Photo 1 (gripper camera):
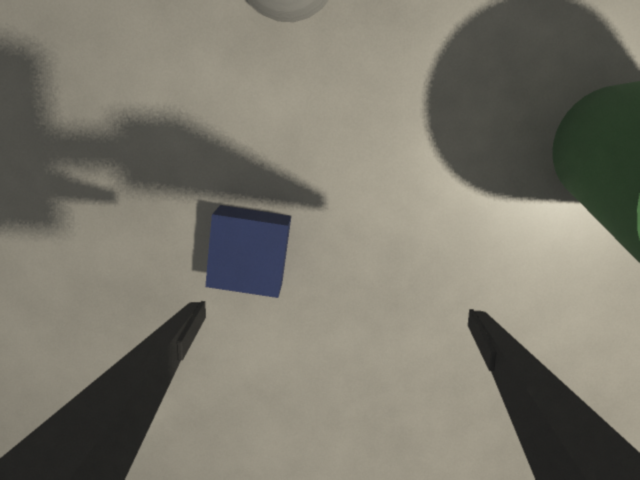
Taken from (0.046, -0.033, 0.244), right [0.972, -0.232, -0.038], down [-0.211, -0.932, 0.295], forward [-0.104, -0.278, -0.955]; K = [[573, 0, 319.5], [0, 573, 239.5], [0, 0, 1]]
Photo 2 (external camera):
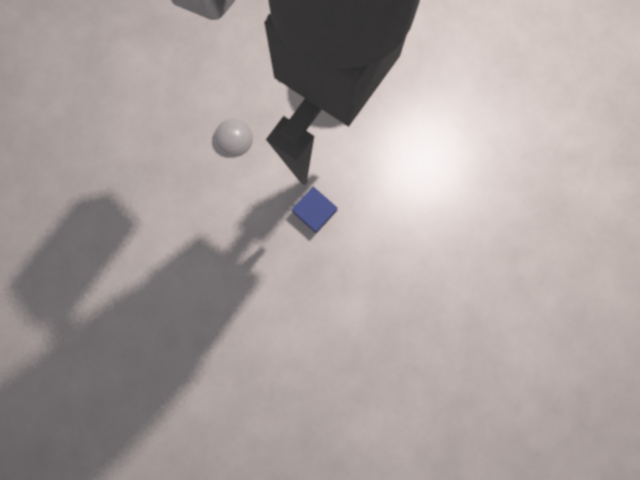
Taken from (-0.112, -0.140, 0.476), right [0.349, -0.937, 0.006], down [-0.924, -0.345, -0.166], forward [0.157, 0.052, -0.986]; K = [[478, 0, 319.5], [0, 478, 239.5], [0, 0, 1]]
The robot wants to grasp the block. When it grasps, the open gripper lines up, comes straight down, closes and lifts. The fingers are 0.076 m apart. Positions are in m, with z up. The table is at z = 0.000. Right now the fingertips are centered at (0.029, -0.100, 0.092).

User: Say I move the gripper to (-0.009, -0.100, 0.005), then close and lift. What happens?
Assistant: It's held firmly, and lifts cleanly.

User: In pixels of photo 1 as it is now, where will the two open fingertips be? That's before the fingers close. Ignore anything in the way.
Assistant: (170, 245) and (341, 250)
